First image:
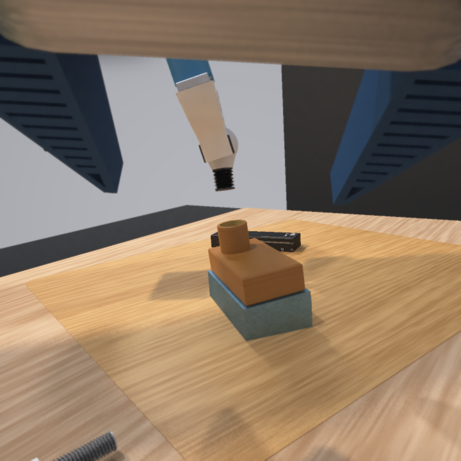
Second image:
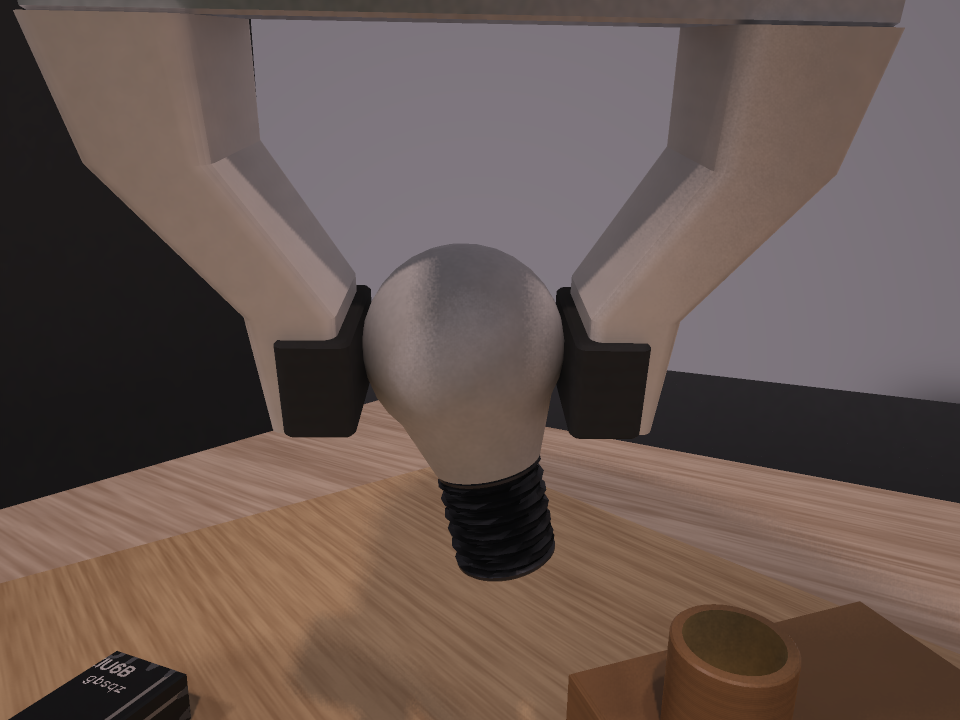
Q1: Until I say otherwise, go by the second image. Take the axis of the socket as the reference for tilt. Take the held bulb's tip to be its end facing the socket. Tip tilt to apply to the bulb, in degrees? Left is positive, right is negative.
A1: +11.5°
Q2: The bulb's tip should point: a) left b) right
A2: a
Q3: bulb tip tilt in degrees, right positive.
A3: 11.5
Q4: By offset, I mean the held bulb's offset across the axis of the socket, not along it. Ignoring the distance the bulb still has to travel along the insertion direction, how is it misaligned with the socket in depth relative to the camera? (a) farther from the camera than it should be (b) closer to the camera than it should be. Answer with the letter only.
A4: b
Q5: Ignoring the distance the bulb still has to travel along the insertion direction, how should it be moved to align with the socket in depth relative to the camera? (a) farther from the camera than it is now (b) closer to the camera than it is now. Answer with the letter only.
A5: a
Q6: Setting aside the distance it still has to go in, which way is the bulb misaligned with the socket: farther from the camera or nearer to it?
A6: Nearer
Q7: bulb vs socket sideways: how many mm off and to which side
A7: 38.7 mm, left
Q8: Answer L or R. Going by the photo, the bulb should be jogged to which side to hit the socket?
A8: R
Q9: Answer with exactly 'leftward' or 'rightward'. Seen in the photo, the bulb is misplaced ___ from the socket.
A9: leftward
